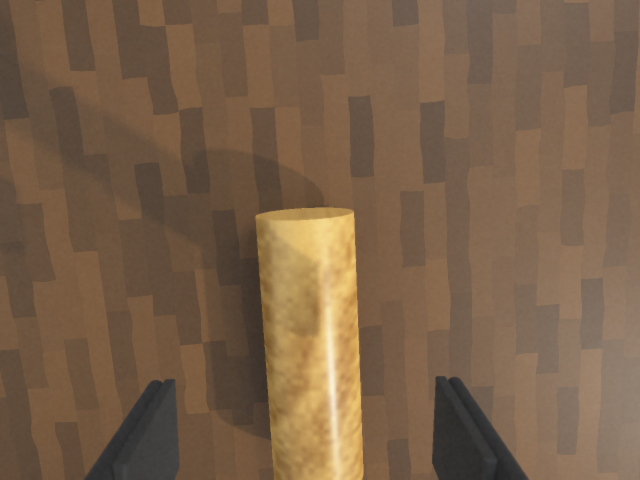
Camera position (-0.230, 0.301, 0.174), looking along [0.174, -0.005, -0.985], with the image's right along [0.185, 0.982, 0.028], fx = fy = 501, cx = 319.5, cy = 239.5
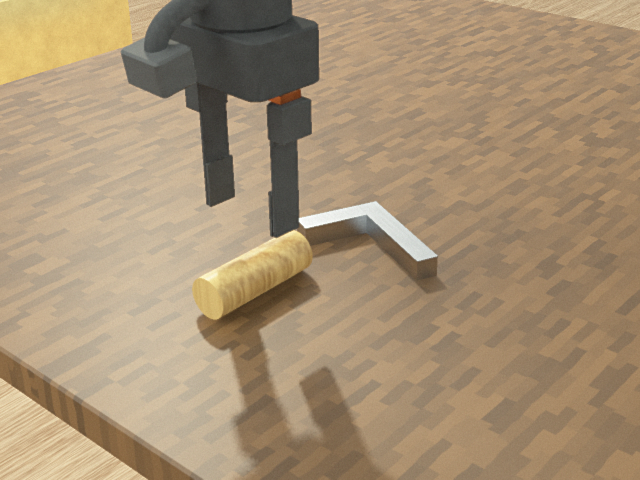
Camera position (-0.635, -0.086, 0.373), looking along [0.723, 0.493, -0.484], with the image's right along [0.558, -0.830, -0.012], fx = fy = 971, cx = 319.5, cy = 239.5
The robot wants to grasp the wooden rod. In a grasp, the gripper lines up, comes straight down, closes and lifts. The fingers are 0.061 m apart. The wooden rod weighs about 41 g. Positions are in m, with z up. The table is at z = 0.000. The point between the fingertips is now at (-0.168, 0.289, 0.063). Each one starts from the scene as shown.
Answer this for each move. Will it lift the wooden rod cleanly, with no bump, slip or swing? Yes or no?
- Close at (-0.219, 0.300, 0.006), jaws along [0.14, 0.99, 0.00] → Yes
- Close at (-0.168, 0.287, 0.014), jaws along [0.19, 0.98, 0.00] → Yes
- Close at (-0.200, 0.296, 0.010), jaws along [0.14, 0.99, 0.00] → Yes
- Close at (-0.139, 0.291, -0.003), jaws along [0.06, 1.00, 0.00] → No
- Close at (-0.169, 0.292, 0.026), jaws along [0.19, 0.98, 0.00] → No
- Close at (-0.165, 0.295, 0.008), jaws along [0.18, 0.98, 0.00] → Yes
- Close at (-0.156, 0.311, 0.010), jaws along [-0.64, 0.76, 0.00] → No
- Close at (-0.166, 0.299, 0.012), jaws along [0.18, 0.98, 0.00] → Yes
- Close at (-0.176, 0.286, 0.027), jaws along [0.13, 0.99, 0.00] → No
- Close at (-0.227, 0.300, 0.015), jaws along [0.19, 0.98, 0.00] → No
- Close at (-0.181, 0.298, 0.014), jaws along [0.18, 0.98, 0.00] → Yes
